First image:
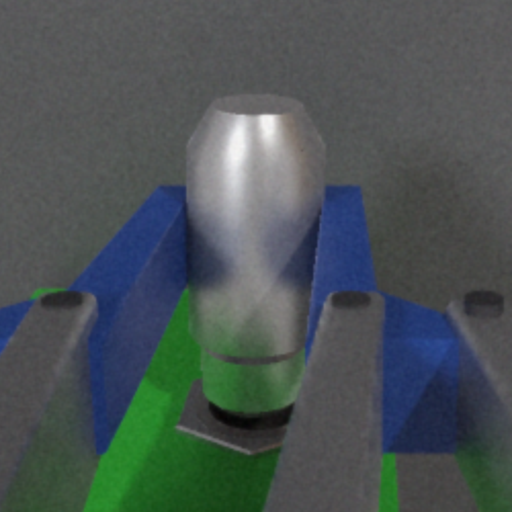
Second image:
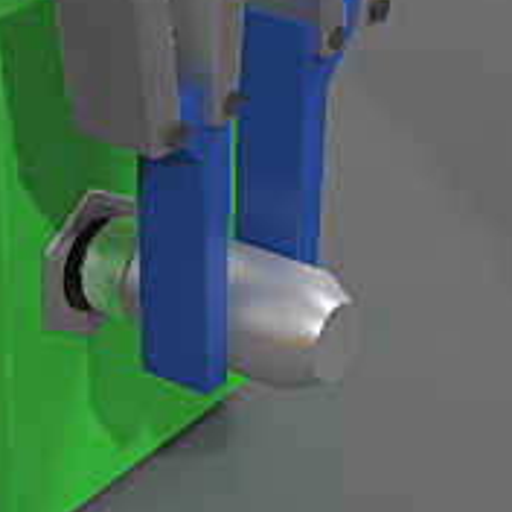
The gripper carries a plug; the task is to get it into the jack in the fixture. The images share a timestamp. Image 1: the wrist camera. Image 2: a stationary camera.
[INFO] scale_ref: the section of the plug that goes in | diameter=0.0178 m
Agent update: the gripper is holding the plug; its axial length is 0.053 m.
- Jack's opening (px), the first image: (260, 402)
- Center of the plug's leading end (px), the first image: (254, 397)
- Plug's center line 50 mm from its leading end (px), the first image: (256, 121)
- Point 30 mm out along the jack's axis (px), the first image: (258, 242)
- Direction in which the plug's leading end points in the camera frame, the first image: [-0.04, 0.96, 0.28]
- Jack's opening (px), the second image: (92, 264)
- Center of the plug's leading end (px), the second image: (101, 259)
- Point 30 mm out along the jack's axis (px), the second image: (224, 312)
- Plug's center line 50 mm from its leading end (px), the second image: (324, 337)
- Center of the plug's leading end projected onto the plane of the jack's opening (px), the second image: (95, 257)
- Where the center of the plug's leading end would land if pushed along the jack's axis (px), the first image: (254, 405)

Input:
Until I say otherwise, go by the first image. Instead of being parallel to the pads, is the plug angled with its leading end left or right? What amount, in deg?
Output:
Left, 2°

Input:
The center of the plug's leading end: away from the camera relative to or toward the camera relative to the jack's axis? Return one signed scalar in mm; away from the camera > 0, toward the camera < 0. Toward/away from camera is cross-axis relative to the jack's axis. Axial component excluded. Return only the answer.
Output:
-1

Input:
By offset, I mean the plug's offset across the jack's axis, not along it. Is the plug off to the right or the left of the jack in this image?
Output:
The left

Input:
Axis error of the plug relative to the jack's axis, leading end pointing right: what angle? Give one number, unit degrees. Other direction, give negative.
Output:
-1

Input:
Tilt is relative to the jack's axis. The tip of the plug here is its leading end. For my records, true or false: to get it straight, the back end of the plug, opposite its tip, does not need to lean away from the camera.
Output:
False

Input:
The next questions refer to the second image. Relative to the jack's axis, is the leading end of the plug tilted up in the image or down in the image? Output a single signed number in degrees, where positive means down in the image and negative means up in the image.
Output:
0
